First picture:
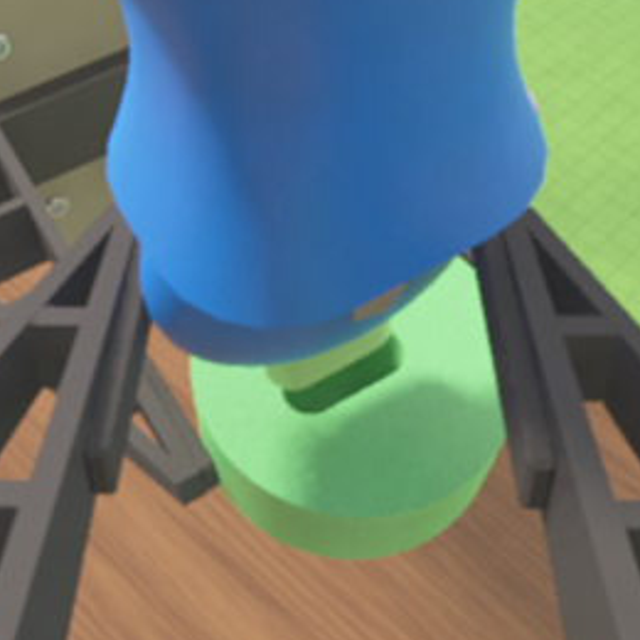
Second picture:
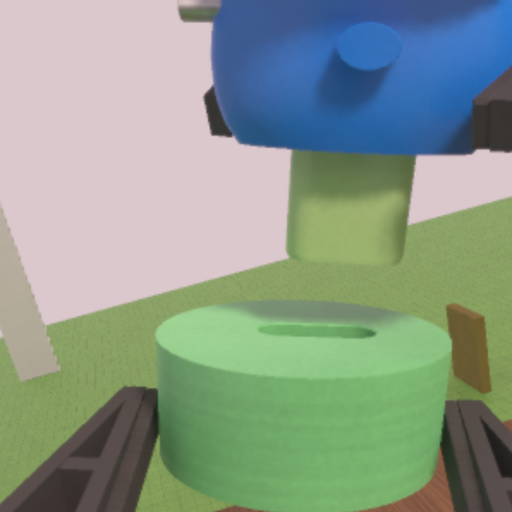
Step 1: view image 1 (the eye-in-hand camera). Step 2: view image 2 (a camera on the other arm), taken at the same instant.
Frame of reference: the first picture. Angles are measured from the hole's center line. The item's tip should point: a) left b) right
a
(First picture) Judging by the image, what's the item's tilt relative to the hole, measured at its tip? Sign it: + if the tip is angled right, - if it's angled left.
3.5°
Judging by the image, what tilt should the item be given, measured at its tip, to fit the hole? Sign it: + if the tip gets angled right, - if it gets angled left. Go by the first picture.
-3.5°
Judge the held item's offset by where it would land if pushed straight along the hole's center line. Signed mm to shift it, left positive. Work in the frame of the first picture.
-2.2 mm
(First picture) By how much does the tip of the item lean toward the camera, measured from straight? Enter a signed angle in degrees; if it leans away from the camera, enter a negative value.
1.8°
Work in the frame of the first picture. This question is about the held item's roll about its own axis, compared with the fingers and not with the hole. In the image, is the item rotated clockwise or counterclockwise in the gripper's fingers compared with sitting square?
counterclockwise
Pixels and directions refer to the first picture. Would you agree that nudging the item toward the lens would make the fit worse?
Yes
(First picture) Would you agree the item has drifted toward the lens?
Yes
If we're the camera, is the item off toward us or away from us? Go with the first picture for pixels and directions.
toward us
